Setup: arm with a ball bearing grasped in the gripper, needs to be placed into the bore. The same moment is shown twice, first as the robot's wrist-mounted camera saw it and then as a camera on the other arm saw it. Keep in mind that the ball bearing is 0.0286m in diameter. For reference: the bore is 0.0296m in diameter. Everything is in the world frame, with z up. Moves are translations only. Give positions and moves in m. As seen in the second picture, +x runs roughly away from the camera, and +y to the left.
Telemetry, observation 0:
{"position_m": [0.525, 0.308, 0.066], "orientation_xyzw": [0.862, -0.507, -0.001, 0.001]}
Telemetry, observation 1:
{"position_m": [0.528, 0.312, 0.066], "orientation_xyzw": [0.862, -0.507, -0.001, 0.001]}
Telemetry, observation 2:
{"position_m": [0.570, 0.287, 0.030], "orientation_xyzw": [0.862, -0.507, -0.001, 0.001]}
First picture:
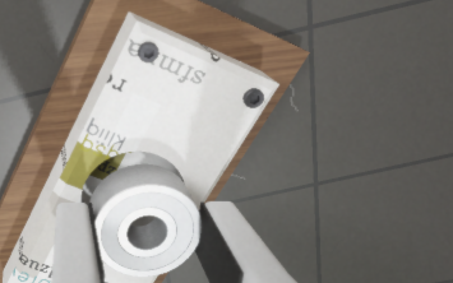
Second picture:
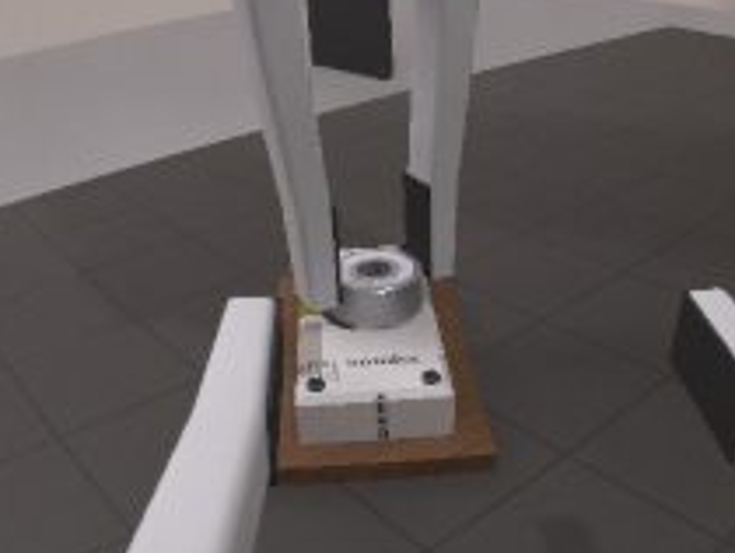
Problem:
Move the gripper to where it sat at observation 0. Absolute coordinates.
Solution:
[0.525, 0.308, 0.066]
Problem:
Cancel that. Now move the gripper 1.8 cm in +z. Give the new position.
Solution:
[0.570, 0.287, 0.048]
